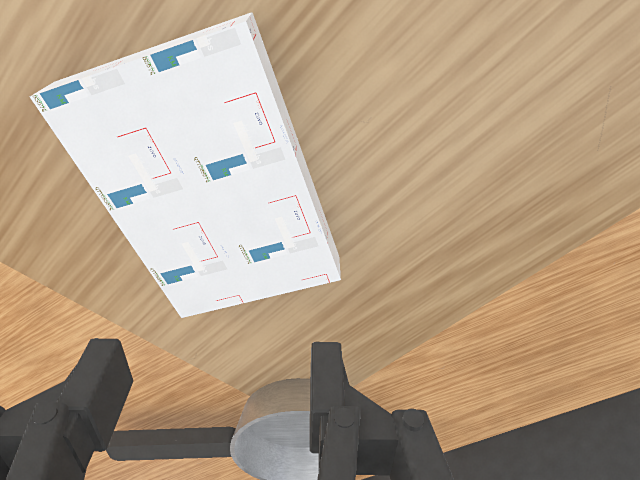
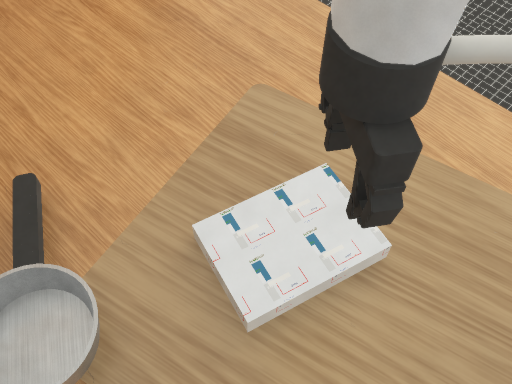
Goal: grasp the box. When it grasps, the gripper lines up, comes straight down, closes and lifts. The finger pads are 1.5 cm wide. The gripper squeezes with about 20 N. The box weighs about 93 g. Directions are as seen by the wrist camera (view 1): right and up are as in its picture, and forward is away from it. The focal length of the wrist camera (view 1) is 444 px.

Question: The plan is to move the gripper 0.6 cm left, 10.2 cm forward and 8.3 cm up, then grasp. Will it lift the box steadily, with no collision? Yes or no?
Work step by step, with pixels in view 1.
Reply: Open fingertips: [205, 137] and [303, 140]
Their height above the table: 1.8 cm
Way in: a finger hits the box at [186, 124].
Answer: No
